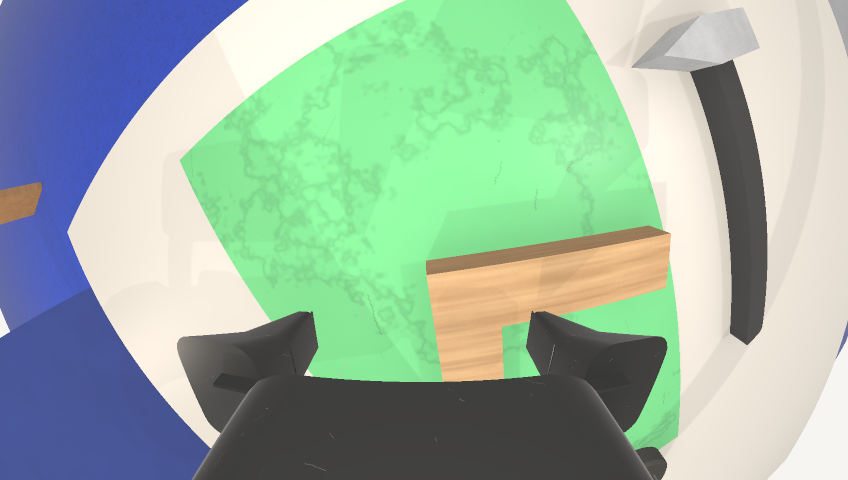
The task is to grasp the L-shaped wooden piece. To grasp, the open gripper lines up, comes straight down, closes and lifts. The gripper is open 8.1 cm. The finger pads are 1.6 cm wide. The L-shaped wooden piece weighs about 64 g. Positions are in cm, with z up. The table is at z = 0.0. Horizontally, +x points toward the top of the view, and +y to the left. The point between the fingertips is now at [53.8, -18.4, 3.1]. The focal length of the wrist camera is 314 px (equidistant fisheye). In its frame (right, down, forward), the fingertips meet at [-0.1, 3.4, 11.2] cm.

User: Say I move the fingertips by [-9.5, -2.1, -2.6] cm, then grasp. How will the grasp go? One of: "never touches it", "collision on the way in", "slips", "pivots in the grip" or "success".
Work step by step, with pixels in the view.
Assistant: Open fingertips: [390, 441] and [523, 435]
Their height above the table: 0.5 cm
Way in: clear.
The fingers overlap it by 1.3 cm from their tips.
Width at the pads: 2.8 cm
Once gripped, the pads press on it head-on.
Weight: about 64 g
Center of mass: [520, 337], 8.0 cm horizontally from the middle of where it's gripped
The pads can hold that.
Answer: success

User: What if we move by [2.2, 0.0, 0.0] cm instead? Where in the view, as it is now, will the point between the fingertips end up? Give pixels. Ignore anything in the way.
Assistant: [422, 278]

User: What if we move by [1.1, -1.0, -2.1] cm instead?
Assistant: [445, 284]

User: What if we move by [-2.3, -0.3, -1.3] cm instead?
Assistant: [428, 362]

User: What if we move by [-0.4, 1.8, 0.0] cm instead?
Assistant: [374, 341]

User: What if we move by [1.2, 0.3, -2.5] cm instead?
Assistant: [415, 278]
